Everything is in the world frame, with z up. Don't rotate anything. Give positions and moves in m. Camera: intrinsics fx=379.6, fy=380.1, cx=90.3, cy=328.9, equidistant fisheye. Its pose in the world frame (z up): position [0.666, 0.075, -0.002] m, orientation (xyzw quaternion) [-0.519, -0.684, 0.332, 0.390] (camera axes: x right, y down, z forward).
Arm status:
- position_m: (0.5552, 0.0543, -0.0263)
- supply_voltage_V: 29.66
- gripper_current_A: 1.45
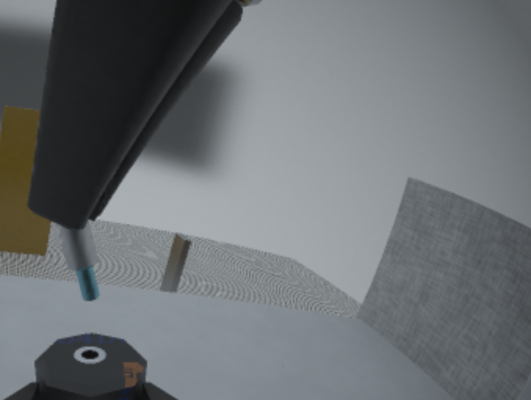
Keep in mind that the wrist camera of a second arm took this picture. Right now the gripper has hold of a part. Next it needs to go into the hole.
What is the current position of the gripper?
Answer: (0.5552, 0.0543, -0.0263)
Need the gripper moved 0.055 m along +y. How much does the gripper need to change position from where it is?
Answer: (0.0000, 0.0550, 0.0000)
